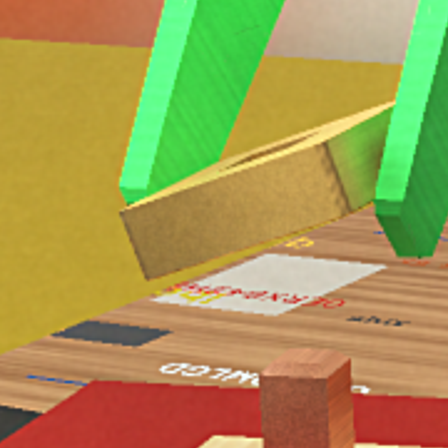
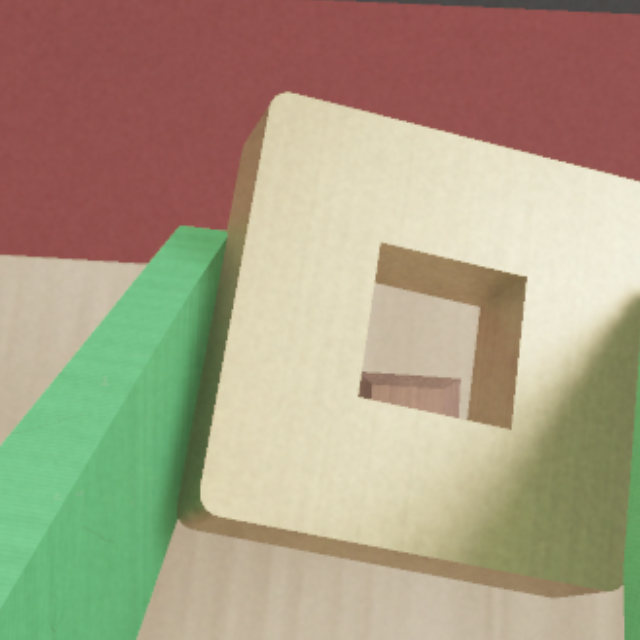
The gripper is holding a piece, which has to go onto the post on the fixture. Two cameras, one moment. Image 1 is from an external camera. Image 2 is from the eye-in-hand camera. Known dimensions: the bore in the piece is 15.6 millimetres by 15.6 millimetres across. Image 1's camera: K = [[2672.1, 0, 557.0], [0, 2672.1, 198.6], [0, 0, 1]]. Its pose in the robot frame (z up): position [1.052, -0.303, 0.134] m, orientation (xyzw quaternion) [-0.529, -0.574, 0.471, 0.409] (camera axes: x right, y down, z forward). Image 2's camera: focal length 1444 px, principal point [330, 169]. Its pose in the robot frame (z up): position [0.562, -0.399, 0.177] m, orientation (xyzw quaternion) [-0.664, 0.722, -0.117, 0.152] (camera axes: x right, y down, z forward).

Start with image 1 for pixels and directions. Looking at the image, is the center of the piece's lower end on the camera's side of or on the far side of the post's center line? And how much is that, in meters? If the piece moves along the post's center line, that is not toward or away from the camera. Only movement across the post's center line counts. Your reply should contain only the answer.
Camera's side, 0.0011 m

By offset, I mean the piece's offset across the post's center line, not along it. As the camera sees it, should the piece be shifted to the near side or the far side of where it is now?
the far side
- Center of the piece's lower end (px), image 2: [403, 361]
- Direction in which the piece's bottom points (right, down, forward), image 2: [-0.27, 0.32, 0.91]

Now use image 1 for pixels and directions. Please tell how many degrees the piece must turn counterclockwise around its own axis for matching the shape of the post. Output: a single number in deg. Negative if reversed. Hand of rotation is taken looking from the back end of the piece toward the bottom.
4
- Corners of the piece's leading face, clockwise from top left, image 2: [244, 132], [601, 221], [568, 601], [171, 526]
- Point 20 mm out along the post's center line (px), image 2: [402, 384]

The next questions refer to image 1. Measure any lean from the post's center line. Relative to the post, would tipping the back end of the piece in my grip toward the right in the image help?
Yes

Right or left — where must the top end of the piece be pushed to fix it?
It must be pushed to the right.
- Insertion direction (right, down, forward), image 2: [0.06, 0.37, 0.93]
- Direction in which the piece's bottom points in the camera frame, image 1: [0.35, 0.93, 0.11]
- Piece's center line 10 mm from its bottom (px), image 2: [434, 341]
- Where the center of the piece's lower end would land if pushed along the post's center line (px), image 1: [301, 357]
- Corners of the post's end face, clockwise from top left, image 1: [272, 361], [290, 348], [335, 350], [319, 363]
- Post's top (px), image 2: [405, 422]

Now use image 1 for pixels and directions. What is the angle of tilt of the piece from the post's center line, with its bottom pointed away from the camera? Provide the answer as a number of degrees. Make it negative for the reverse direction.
-8
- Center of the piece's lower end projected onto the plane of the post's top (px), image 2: [406, 412]
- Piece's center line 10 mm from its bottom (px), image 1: [274, 168]
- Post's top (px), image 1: [304, 355]
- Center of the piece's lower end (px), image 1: [294, 220]
